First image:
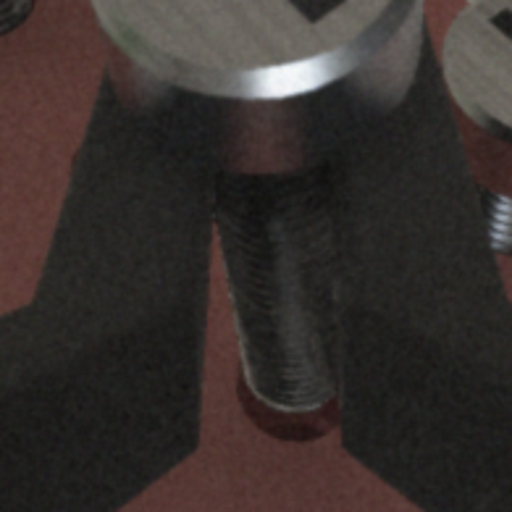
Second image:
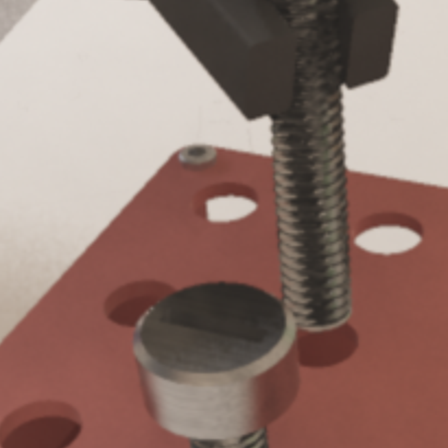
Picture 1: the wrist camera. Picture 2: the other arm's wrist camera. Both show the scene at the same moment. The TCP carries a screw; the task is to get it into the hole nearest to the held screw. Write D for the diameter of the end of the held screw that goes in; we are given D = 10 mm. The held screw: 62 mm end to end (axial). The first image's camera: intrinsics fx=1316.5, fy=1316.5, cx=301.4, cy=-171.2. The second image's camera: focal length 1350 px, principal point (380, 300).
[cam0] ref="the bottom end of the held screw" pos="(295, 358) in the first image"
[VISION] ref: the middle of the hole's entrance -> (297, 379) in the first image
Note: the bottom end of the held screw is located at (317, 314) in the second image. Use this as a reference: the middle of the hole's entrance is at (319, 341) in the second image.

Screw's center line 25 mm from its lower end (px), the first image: (283, 234)
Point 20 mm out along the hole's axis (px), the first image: (301, 270)
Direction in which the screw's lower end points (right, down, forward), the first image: [0.03, 0.67, 0.74]
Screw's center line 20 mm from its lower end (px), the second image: (310, 188)
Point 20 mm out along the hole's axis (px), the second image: (310, 226)
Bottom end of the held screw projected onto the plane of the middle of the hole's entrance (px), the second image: (319, 340)
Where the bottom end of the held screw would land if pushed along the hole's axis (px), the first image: (295, 381)

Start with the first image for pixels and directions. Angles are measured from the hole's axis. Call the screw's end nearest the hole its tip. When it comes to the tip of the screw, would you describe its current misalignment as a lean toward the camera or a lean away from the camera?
Away

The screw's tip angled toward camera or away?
away
